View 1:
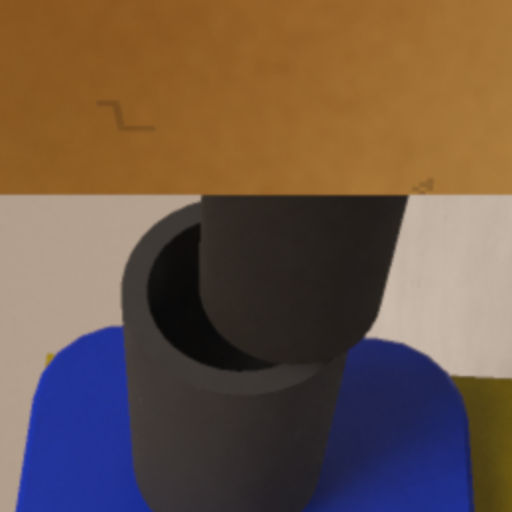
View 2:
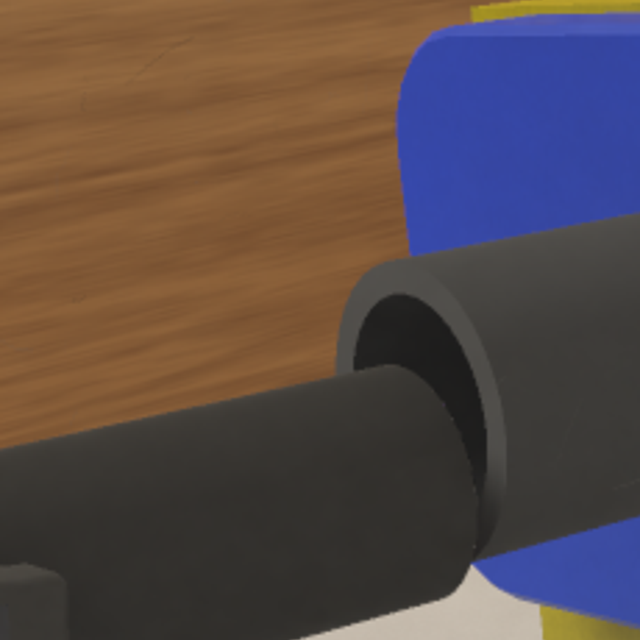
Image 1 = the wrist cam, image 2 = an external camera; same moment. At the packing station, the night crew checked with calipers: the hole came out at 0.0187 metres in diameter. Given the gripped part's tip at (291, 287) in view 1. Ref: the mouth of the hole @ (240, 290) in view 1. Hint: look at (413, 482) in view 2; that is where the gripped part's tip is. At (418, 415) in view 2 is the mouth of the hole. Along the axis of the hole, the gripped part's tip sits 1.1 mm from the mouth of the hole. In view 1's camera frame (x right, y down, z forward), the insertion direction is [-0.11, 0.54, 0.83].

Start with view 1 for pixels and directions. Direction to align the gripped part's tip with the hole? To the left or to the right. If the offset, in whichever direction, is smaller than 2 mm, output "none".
Left
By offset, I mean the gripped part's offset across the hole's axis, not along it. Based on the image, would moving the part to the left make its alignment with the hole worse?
No
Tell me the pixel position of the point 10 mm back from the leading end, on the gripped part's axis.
(299, 228)
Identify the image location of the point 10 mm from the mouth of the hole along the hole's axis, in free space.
(245, 231)
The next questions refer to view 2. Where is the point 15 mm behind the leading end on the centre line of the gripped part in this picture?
(237, 526)
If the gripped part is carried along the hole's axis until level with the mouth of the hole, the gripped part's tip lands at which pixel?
(425, 479)
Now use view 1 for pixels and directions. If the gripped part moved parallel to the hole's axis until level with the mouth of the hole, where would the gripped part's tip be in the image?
(290, 293)
